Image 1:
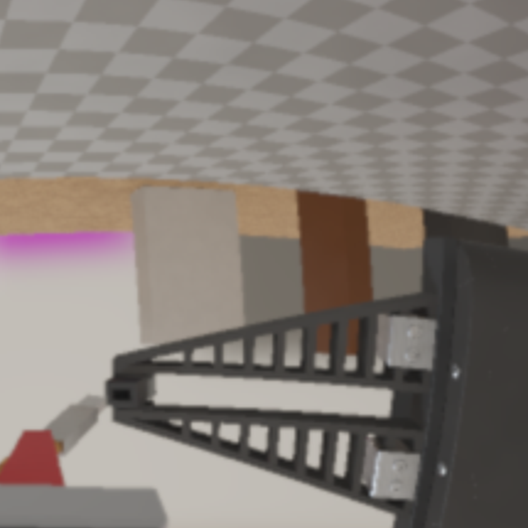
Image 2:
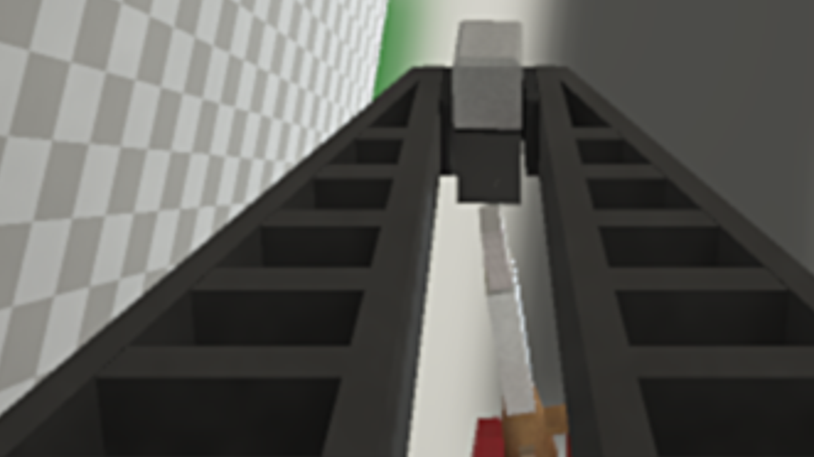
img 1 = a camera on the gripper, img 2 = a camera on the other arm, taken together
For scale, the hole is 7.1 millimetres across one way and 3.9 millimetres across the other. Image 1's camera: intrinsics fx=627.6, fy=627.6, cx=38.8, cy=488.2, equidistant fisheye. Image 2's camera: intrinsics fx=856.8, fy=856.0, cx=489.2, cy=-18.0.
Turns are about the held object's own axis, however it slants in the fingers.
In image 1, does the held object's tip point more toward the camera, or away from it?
away
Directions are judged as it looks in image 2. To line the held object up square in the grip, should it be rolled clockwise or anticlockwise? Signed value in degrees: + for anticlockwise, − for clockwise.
0
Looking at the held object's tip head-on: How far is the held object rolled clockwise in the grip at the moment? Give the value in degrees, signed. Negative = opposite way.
0
